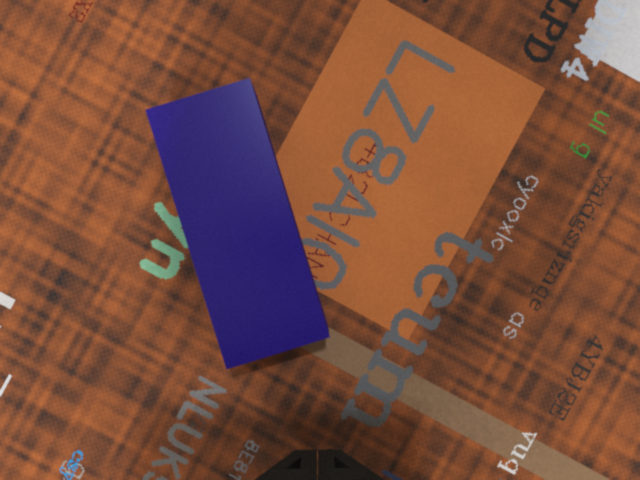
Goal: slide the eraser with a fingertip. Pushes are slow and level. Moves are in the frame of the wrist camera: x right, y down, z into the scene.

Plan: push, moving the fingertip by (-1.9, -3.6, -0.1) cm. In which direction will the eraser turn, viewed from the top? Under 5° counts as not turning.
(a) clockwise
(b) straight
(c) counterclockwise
a
